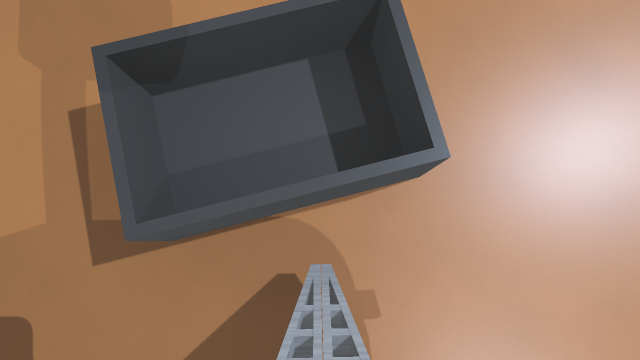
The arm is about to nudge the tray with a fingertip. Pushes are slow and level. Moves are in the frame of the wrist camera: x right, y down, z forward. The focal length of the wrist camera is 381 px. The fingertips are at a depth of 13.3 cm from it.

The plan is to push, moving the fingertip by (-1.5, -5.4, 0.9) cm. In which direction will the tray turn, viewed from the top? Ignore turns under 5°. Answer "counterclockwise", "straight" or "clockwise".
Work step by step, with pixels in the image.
The push goes from (321, 282) to (280, 130).
In the image, it goes mostly up.
The center of mass is at (275, 123).
The push's line passes through the center of mass.
Pushing up, through the center of mass, slides it with almost no turn.
Answer: straight

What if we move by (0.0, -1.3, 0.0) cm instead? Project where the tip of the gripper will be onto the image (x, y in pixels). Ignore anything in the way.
(321, 246)

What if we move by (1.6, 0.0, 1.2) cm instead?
(362, 274)
